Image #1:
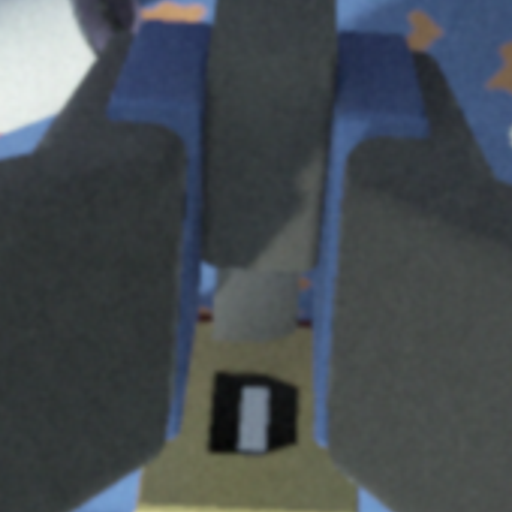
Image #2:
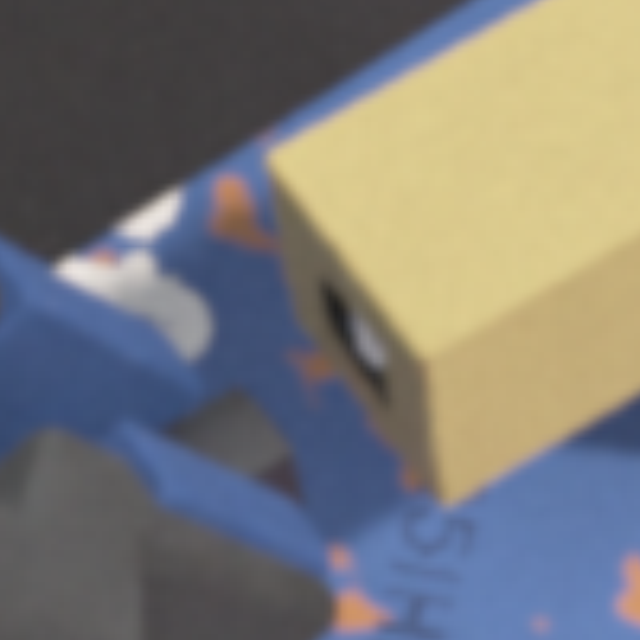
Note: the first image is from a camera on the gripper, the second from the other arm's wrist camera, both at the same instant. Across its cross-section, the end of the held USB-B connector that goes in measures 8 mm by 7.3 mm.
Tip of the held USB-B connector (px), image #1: [256, 307]
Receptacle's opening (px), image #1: [254, 413]
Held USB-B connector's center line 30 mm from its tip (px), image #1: [272, 61]
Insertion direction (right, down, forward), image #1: [-0.09, 0.81, 0.58]
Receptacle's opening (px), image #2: [353, 338]
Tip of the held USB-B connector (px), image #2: [272, 441]
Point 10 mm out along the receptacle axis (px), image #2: [228, 411]
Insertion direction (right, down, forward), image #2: [0.81, -0.52, 0.26]
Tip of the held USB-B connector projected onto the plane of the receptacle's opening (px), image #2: [364, 387]
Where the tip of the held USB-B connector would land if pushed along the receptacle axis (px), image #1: [252, 360]
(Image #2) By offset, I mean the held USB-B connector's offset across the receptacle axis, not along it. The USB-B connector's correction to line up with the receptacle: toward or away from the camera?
Toward
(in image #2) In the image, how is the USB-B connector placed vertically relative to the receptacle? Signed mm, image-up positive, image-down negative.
-3.2 mm
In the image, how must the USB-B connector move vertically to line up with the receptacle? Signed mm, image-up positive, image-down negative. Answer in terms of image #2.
+3.2 mm
